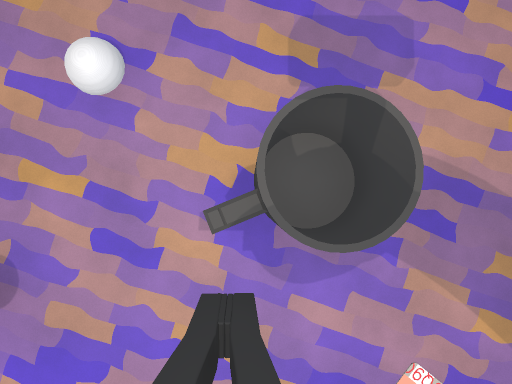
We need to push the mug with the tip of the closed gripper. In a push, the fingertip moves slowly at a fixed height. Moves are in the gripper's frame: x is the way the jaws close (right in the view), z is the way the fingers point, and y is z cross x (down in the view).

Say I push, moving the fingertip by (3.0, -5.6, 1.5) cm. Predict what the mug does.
It slides, and turns clockwise by about 10° (seen from above).
